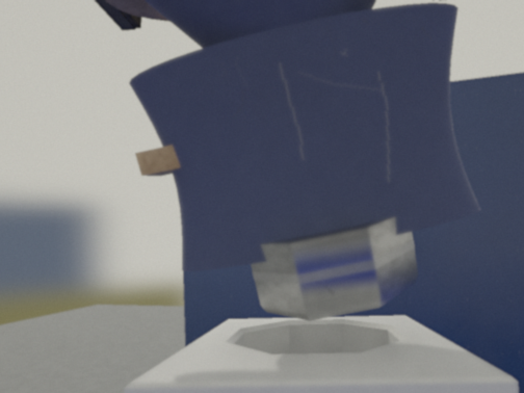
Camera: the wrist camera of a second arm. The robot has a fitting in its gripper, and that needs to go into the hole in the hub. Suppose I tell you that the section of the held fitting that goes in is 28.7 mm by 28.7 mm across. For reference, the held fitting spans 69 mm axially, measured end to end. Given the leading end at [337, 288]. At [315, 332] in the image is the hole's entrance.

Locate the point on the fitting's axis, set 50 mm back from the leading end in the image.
[282, 11]
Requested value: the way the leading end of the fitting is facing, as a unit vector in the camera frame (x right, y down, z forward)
[0.20, 0.96, 0.19]
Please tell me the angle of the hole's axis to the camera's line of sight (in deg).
79.2°
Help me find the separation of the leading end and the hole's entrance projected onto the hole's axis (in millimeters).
9.6 mm
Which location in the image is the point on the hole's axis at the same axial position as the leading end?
[314, 286]
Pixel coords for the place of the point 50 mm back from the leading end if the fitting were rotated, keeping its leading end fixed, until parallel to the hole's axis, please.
[330, 39]
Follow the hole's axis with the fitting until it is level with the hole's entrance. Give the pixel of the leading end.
[339, 337]
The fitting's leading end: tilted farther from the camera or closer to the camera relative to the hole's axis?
farther
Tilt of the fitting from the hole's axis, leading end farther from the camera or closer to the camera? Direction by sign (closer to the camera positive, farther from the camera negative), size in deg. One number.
-13.9
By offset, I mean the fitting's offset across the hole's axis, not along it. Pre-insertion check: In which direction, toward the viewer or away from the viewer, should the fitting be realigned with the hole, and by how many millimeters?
Away from the viewer, 5.5 mm
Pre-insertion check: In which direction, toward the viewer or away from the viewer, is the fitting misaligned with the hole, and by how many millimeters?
Toward the viewer, 5.5 mm
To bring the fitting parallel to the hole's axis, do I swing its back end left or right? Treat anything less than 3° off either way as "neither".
right
